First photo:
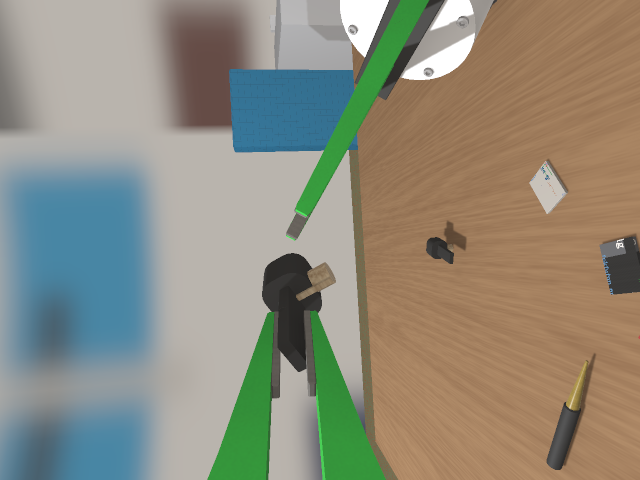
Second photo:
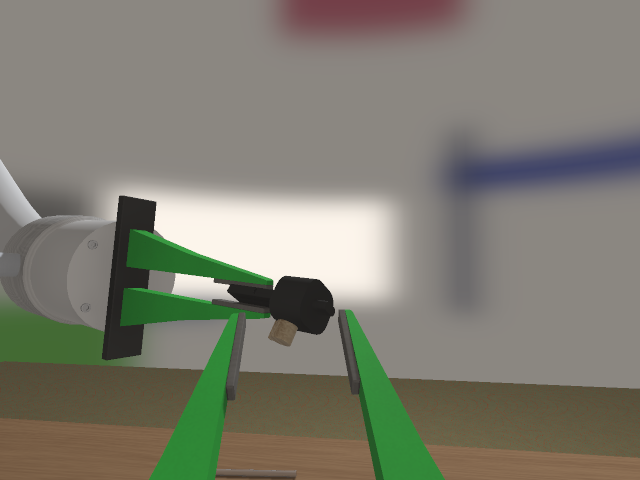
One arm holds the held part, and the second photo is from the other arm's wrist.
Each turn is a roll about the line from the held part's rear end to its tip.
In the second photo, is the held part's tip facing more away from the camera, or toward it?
toward
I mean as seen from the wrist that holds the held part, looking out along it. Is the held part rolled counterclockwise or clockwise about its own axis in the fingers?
counterclockwise
